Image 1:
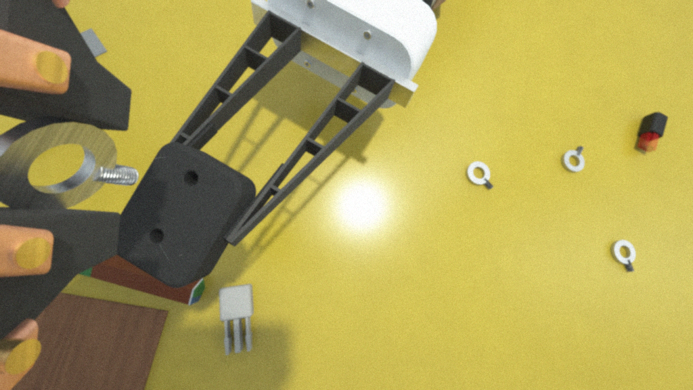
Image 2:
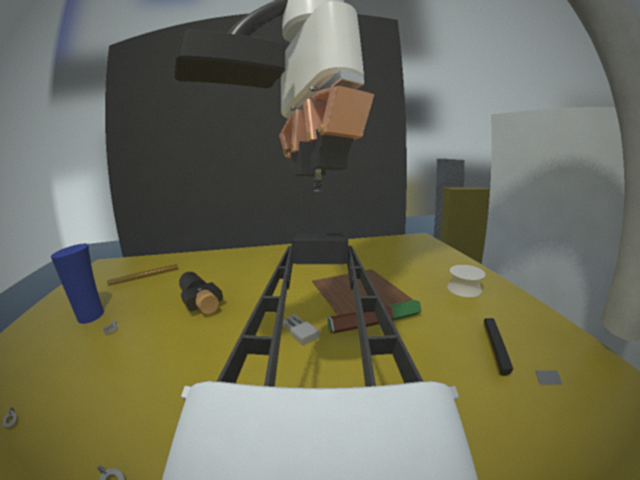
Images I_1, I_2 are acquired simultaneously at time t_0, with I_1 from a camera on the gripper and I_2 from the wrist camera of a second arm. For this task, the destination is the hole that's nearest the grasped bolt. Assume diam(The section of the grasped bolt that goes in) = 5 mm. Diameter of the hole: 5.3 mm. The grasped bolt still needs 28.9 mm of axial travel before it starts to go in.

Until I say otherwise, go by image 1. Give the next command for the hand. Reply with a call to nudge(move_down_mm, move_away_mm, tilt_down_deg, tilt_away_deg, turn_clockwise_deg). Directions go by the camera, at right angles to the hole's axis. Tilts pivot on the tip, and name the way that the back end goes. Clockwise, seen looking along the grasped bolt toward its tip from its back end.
nudge(-2.2, 2.0, 1, -2, 0)
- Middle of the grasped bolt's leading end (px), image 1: [130, 176]
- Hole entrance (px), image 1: [190, 178]
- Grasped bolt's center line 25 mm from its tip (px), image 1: [9, 157]
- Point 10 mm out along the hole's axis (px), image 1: [171, 175]
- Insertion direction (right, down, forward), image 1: [0.02, 0.04, 1.00]
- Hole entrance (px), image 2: [321, 237]
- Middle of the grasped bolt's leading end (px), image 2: [317, 191]
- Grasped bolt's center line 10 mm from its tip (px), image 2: [318, 175]
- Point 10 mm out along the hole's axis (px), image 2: [321, 221]
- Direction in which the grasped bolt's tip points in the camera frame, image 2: [-0.04, 0.99, 0.10]
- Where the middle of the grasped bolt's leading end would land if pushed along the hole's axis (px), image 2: [317, 236]
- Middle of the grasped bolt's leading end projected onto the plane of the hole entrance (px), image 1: [194, 185]
